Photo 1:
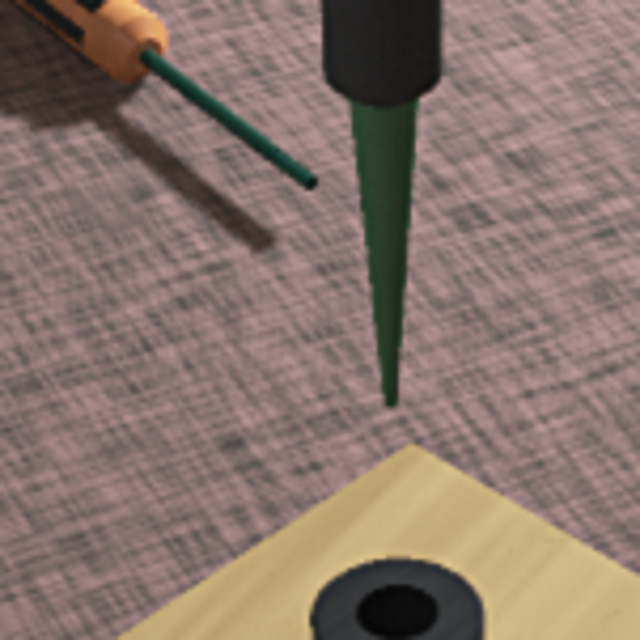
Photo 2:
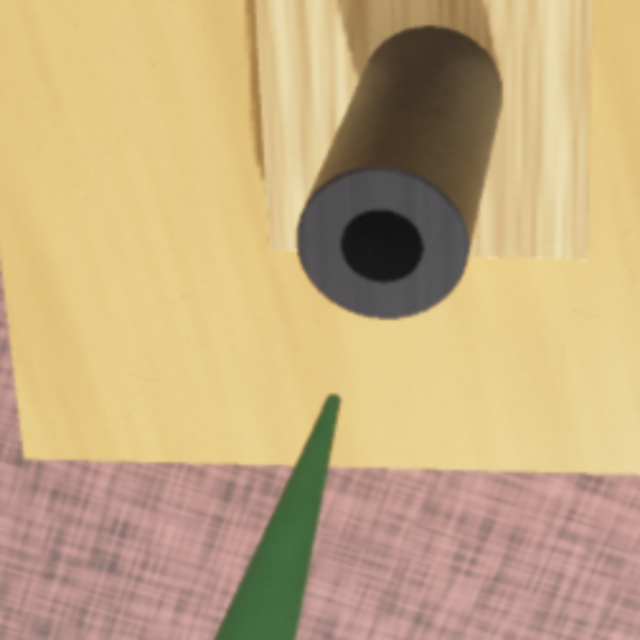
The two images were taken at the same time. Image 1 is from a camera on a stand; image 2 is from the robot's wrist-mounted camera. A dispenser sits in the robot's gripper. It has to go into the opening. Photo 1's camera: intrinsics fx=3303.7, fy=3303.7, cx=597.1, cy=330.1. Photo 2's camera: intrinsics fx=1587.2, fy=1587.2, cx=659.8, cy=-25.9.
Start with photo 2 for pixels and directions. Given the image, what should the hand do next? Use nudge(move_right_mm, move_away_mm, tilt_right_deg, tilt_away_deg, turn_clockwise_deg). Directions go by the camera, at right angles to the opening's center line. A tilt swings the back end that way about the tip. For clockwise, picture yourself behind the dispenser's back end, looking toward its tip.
nudge(-0.1, 0.2, 0, 0, 0)
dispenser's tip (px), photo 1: (390, 404)
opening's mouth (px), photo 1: (397, 612)
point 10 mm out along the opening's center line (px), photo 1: (395, 537)
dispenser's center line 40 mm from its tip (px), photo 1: (382, 52)
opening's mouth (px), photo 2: (382, 246)
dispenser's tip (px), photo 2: (333, 399)
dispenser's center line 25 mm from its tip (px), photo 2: (266, 606)
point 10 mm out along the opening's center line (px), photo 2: (365, 297)
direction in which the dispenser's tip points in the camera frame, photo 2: [0.00, -0.33, 0.94]
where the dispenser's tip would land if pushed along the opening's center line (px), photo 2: (383, 245)
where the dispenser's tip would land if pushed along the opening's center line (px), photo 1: (395, 612)
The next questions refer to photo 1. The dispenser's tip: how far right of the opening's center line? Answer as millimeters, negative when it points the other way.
-0.2
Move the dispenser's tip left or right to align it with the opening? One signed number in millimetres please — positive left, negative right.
-0.2
